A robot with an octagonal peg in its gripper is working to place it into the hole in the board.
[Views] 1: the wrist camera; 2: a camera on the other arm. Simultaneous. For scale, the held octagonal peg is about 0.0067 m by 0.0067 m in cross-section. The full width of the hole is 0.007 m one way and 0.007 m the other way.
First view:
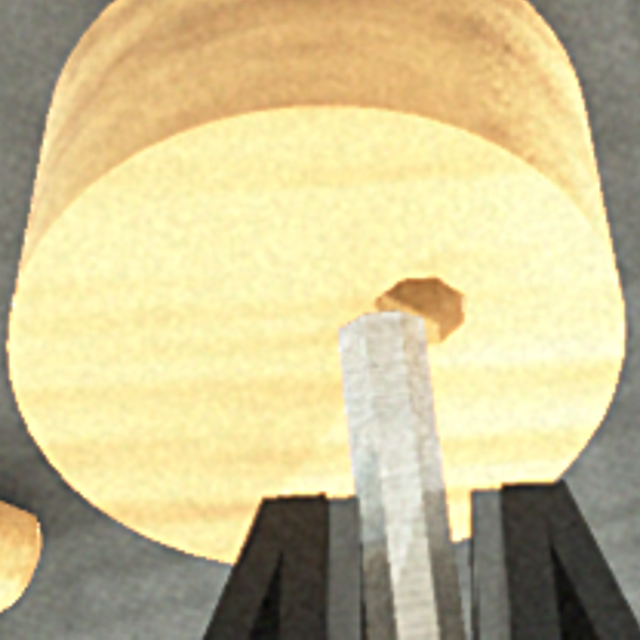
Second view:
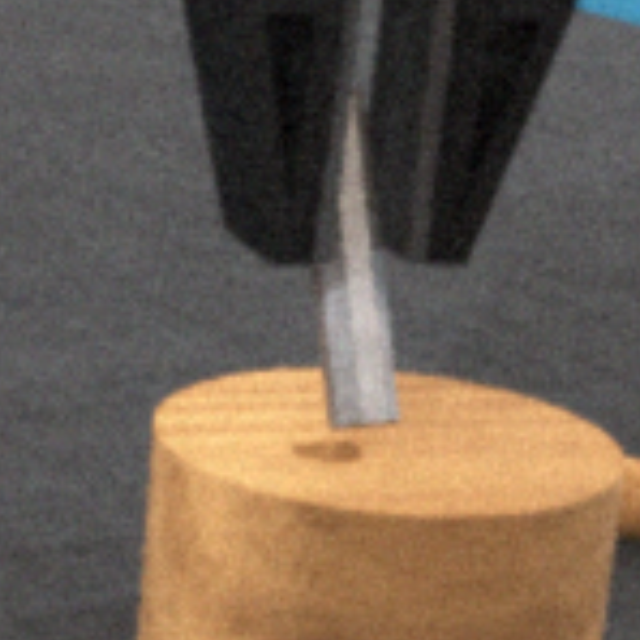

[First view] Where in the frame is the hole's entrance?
(420, 314)
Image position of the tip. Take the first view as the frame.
(380, 328)
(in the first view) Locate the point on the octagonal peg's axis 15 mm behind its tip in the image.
(403, 523)
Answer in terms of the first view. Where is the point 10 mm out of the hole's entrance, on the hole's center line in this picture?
(426, 410)
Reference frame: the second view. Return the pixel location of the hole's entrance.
(326, 450)
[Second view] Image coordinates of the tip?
(364, 426)
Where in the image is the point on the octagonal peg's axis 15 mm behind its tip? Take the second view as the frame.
(348, 278)
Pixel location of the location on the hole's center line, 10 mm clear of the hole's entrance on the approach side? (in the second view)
(336, 355)
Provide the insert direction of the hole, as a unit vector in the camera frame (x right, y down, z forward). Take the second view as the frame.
[-0.06, 0.93, 0.36]
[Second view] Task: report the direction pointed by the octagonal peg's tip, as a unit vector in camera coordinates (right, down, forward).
[0.11, 0.99, 0.03]
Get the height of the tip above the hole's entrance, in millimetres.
2.9
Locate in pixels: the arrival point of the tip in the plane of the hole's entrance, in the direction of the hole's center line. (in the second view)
(361, 453)
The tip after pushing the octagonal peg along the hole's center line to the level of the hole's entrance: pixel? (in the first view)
(379, 302)
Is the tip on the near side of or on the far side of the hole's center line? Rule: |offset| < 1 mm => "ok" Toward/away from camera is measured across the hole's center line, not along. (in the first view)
Near side
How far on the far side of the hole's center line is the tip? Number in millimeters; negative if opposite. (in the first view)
-1.6
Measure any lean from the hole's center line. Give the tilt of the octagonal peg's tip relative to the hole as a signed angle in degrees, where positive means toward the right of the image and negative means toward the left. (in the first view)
-4°
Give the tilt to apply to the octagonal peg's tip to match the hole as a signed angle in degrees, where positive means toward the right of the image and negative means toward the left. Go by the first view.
+4°
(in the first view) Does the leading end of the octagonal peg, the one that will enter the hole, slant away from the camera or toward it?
toward
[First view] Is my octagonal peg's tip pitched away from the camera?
No.
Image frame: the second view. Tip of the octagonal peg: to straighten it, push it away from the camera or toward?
Away
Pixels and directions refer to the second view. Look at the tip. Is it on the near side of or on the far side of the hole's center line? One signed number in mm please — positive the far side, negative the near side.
-0.2
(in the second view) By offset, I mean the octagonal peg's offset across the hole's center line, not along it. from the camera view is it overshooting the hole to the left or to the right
to the right
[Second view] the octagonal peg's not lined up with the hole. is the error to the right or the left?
to the right
